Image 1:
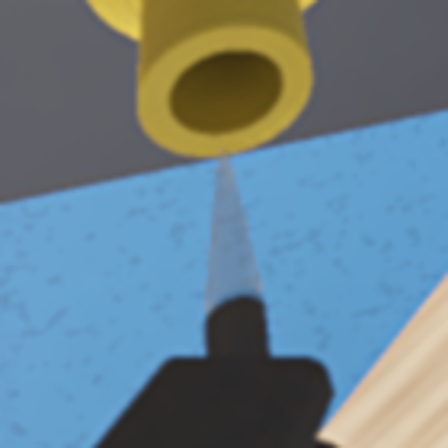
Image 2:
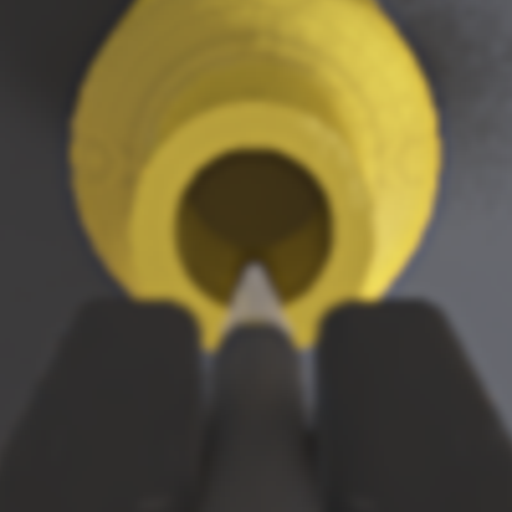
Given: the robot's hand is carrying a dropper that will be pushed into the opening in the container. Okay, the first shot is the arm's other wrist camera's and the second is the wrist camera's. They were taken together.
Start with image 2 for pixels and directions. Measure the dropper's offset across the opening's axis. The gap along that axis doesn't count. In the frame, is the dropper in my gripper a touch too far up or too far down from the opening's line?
down

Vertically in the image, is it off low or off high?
Low
